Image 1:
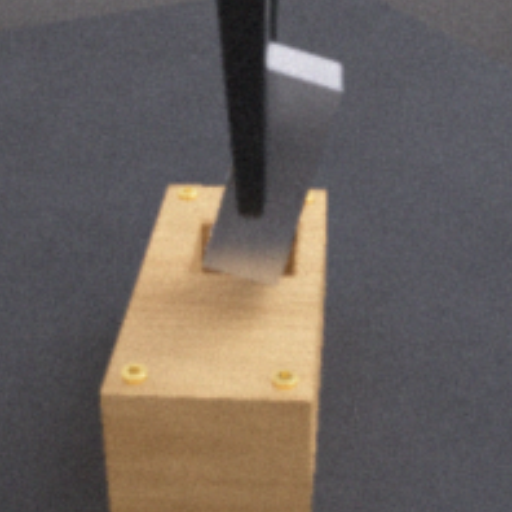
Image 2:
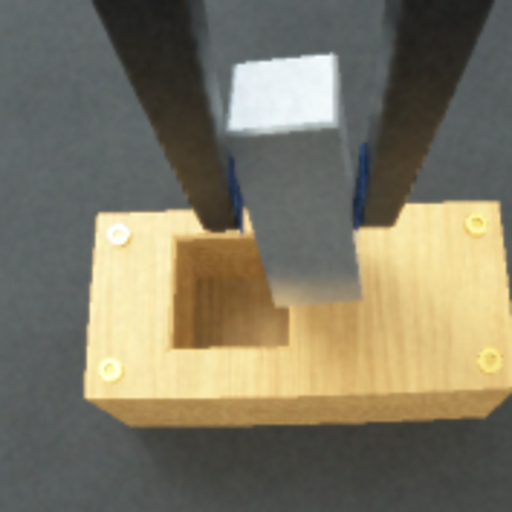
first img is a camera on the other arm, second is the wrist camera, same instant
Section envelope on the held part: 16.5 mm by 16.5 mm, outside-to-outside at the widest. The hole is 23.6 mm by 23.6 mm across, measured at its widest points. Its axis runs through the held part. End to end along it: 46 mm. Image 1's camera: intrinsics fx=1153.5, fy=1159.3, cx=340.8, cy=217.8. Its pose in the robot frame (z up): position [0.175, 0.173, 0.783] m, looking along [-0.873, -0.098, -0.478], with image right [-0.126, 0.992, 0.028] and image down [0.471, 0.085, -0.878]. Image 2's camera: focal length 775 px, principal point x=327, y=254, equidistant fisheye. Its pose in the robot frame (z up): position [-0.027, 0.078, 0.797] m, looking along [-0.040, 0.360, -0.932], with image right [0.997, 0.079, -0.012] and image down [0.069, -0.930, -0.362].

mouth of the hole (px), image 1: x=244, y=246
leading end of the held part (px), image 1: x=242, y=262
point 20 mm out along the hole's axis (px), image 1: x=243, y=168
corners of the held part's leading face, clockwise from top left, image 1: x=212, y=238, x=277, y=257, x=273, y=287, x=204, y=268
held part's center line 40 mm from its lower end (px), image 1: x=295, y=90
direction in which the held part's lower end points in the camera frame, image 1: [-0.30, 0.88, 0.38]
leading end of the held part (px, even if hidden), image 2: x=319, y=270
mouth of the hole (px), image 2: x=230, y=290
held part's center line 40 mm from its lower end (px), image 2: x=288, y=119
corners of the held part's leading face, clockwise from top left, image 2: x=282, y=242, x=356, y=237, x=359, y=300, x=280, y=305
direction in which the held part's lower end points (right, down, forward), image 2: [0.11, 0.60, 0.79]
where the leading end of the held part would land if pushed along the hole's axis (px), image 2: x=320, y=281
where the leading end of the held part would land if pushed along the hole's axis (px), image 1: x=242, y=288
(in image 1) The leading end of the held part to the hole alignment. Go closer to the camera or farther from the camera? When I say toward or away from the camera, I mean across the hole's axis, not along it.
farther
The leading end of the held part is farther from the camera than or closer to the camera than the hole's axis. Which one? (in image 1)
closer
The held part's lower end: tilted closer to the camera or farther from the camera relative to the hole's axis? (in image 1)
closer
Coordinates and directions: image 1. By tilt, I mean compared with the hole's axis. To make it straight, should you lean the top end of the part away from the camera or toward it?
toward
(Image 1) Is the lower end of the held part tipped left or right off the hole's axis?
left
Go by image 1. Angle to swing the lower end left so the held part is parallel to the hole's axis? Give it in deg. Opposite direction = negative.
-16
